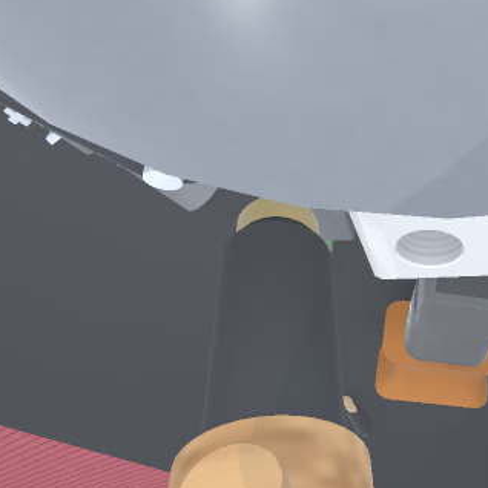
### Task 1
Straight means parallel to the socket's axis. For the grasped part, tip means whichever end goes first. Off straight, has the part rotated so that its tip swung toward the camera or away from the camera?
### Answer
Away from the camera
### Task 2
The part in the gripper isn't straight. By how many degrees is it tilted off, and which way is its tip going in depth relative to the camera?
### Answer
19°, tip away from the camera
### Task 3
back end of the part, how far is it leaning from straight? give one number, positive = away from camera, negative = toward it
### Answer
-19°
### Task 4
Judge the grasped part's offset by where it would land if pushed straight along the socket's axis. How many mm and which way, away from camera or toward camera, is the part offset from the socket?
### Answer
11 mm toward the camera.
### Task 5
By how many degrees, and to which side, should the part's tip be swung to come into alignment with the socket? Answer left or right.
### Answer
8 degrees, right
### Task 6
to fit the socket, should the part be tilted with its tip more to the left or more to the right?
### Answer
right
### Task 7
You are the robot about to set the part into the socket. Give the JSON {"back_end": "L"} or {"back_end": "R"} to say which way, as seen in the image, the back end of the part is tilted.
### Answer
{"back_end": "R"}
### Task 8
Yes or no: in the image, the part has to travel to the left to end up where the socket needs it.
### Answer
No
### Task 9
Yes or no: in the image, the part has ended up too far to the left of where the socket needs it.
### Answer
Yes
